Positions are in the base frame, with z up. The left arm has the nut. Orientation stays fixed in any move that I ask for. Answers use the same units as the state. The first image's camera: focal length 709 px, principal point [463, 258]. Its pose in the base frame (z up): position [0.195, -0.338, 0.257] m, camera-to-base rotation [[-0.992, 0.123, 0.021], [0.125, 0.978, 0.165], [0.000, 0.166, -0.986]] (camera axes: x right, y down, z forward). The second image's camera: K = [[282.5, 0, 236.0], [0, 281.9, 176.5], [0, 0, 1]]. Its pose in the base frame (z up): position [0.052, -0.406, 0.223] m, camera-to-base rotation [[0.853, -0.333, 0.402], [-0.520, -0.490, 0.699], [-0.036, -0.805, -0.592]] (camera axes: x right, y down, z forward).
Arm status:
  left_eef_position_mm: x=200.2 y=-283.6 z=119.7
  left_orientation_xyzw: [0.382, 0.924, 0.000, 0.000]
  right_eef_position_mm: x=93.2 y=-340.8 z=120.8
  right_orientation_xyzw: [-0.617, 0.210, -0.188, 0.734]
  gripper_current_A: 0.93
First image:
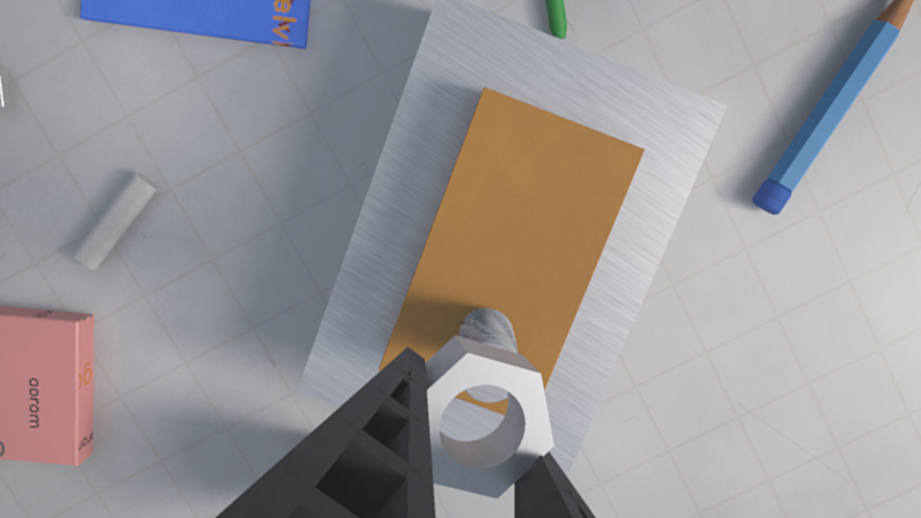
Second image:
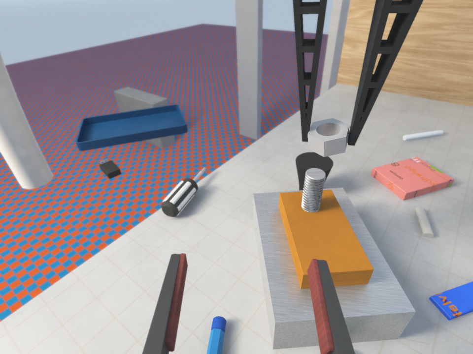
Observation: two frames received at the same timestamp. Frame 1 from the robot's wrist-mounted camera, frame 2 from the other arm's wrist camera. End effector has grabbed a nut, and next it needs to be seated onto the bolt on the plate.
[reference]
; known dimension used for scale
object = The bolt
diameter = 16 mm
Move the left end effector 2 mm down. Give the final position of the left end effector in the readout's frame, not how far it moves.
x=200.2 y=-283.6 z=117.7
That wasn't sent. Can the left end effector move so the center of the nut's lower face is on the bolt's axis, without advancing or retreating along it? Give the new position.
x=195.2 y=-280.7 z=119.7
